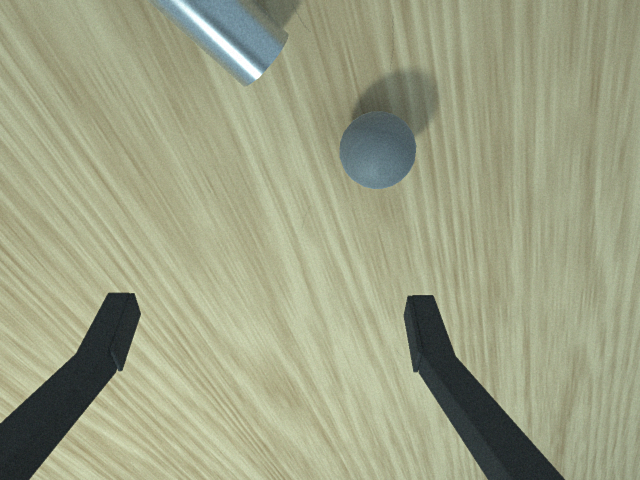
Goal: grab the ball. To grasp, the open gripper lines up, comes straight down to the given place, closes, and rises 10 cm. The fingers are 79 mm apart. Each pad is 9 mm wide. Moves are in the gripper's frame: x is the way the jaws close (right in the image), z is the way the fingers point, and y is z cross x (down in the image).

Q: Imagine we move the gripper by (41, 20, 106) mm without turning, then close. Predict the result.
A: It slips out of the fingers as they lift.
